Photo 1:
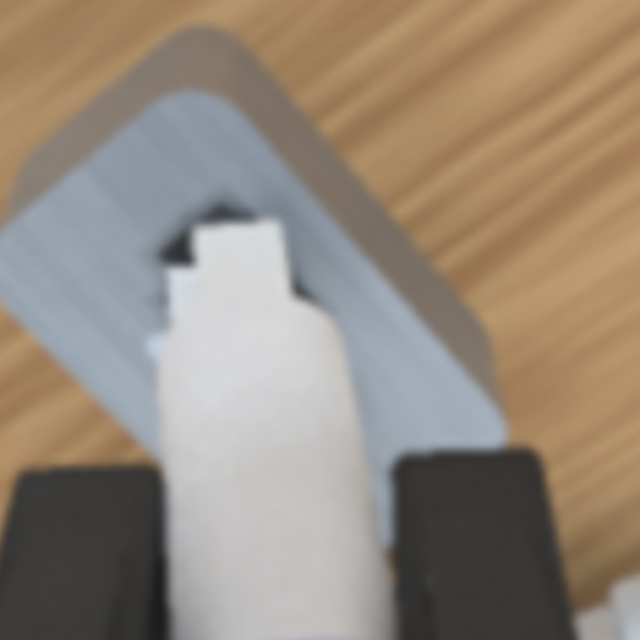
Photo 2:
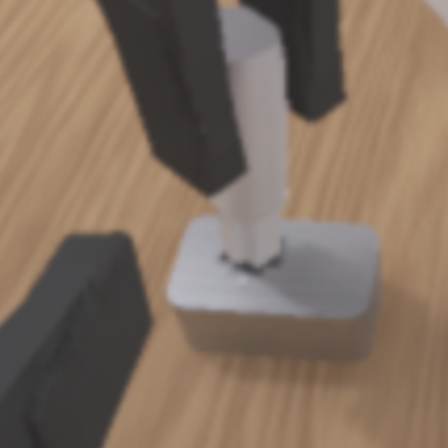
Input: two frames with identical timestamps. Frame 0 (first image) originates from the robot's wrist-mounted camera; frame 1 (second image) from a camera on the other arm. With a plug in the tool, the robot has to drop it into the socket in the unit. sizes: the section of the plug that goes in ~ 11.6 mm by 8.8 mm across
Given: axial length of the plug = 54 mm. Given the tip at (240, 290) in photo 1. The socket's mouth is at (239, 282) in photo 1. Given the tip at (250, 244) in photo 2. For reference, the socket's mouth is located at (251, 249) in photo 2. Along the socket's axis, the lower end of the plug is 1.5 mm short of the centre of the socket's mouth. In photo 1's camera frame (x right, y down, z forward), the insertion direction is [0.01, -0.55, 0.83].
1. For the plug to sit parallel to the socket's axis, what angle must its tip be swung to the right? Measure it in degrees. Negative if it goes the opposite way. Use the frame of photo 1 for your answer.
5.6
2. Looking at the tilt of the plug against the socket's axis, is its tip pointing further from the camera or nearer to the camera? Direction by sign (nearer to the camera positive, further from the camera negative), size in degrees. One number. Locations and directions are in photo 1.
3.3
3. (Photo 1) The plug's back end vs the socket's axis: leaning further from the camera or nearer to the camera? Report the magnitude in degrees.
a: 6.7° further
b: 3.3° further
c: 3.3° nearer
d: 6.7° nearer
b
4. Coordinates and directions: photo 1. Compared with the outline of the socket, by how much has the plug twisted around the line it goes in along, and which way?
Clockwise, 37.4°.
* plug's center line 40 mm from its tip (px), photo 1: (278, 594)
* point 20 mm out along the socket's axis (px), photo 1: (230, 398)
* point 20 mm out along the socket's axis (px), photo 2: (234, 184)
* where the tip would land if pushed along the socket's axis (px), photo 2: (251, 249)
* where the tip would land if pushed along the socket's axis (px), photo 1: (241, 282)
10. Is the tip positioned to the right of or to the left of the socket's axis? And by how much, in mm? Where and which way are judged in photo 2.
right, 0.1 mm
